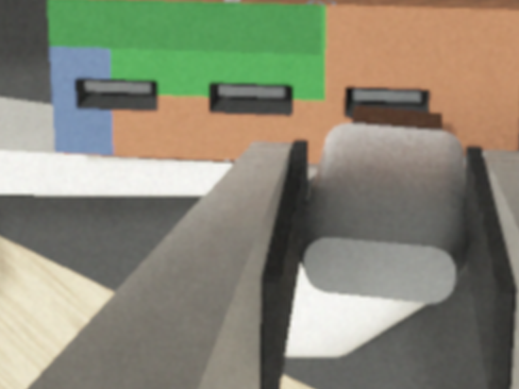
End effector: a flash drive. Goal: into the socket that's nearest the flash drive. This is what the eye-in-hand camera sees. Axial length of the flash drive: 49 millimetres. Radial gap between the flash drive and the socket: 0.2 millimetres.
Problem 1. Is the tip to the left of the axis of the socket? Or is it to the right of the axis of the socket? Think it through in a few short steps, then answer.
Tip at (397, 124), socket at (386, 103)
Gap along the axis ≈ 10.7 mm
Pushed straight in, it lands at (397, 98)
Its miss has a component of 10.3 px to the right
Scale that way ≈ 6.92 px/mm
Offset = 10.3 / 6.92 = 1.5 mm
So: Right
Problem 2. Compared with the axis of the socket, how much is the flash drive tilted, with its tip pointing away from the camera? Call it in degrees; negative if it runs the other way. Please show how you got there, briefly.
Tip at (397, 124)
30 mm back along its center line: (387, 202)
If it were straight, that would be at (399, 217)
The difference has a component of 14.3 px nearer to the camera
At about 8.02 px/mm, that's 14.3 / 8.02 = 1.8 mm
Its rear end leans asin(1.8 / 30) = 3° that way, so its tip points further from the camera
So: 3
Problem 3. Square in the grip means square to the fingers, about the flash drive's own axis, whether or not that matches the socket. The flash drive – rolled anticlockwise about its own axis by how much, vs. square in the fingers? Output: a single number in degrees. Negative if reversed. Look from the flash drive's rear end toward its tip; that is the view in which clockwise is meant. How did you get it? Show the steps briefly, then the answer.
Across its tip, its midline runs from (353, 121) to (441, 128)
Square in the fingers, that would run from (353, 122) to (441, 126)
So it's rolled about 2° clockwise
So: -2
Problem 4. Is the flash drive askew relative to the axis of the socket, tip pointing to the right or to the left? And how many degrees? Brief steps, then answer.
Tip at (397, 124)
30 mm back along its center line: (387, 202)
If it were straight, that would be at (399, 217)
The difference has a component of 11.7 px to the left
At about 8.77 px/mm, that's 11.7 / 8.77 = 1.3 mm
Its rear end leans asin(1.3 / 30) = 2° that way, so its tip points to the right
So: 2° right
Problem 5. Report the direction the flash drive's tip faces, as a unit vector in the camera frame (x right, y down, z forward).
[0.12, -0.23, 0.96]
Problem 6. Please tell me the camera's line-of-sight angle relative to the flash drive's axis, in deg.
17
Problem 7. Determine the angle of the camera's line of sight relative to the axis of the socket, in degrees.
20
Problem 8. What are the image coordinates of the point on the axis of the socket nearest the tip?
(386, 130)
